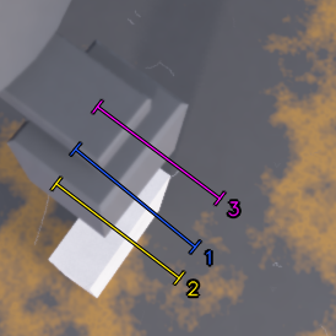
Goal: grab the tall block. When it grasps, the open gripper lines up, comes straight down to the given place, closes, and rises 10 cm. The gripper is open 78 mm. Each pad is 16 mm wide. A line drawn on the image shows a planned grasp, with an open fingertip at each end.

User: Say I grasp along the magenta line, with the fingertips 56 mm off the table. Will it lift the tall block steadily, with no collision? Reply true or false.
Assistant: false
